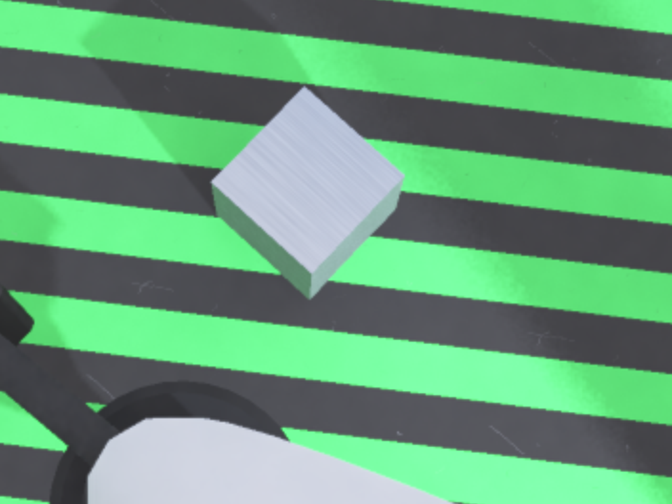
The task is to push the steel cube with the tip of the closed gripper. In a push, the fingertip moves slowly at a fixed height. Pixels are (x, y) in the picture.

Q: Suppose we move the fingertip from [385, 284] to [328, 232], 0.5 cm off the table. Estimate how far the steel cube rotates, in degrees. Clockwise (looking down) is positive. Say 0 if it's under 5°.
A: 0
